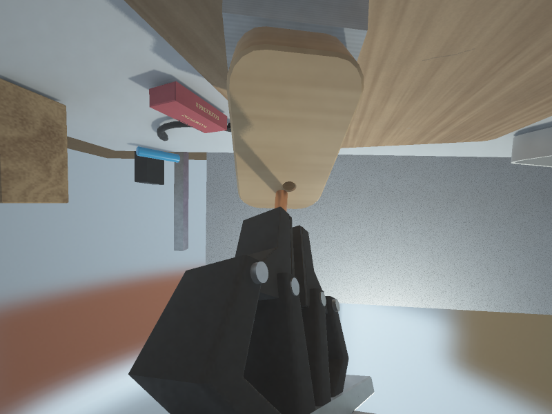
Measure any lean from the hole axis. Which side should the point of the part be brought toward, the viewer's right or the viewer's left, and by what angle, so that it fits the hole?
The viewer's left, 6°
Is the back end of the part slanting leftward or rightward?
It slants leftward.
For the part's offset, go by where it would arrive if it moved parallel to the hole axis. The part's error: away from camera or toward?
Away from the camera.
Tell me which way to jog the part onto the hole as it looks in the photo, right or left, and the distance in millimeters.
Right, 4 millimeters
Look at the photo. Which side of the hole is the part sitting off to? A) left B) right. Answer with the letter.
A
